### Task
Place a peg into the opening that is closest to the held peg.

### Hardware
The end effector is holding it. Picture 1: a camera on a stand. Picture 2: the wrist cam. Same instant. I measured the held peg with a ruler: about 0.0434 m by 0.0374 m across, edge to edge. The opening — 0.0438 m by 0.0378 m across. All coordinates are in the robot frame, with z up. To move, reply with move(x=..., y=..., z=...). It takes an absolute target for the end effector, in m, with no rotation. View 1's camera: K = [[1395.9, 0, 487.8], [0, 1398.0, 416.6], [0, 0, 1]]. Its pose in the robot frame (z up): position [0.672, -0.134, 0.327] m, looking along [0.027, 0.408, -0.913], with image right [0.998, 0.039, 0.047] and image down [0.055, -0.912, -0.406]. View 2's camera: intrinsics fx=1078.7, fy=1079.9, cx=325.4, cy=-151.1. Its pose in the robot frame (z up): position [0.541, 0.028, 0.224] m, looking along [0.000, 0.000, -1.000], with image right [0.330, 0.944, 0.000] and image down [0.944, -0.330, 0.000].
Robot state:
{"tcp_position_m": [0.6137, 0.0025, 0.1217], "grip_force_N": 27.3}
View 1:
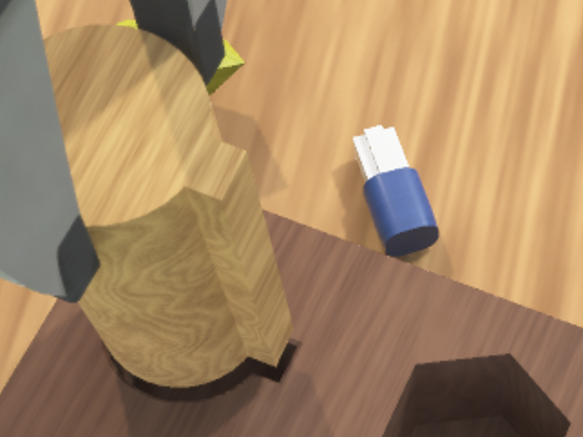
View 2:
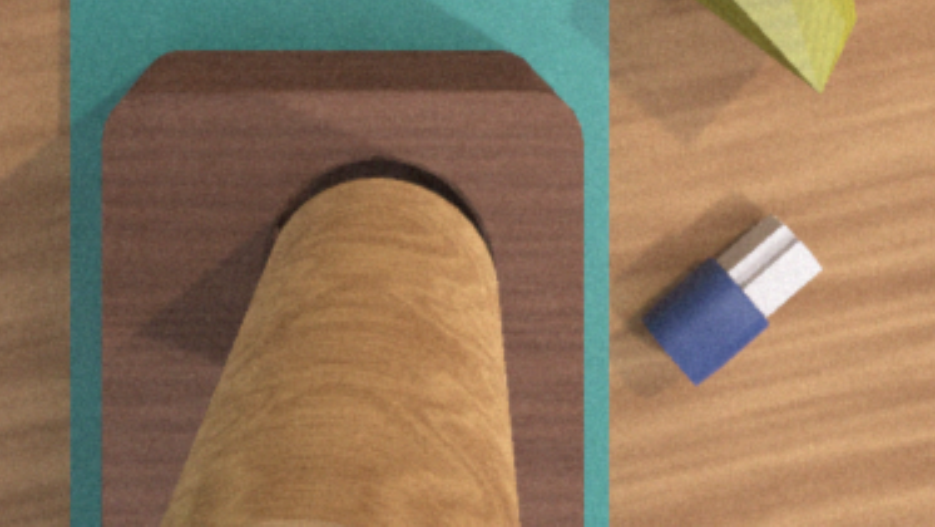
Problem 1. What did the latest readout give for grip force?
27.3 N

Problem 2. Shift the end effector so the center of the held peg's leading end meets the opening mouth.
move(x=0.6137, y=0.0025, z=0.1135)

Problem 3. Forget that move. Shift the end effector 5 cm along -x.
move(x=0.5637, y=0.0025, z=0.1217)
